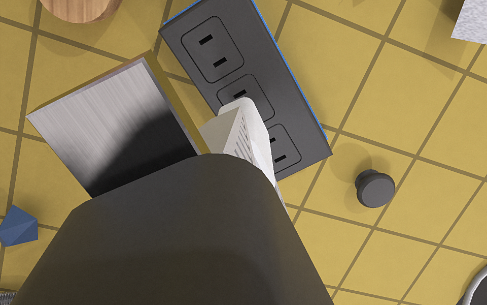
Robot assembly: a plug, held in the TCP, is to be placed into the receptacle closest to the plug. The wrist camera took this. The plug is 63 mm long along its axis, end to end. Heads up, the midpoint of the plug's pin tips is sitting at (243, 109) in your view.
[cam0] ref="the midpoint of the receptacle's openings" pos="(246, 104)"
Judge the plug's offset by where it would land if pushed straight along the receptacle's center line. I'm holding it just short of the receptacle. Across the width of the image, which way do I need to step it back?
To the right.
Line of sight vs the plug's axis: 22.1°
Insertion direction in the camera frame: [0.00, -0.48, 0.88]

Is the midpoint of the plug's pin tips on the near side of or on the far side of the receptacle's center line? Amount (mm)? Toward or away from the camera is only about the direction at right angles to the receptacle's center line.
Far side, 0.8 mm
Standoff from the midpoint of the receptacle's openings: 5.0 mm
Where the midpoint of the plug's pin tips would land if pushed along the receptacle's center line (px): (243, 105)
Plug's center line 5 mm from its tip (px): (243, 112)

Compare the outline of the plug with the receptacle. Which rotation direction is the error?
Clockwise

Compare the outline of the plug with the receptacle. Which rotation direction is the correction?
Counterclockwise
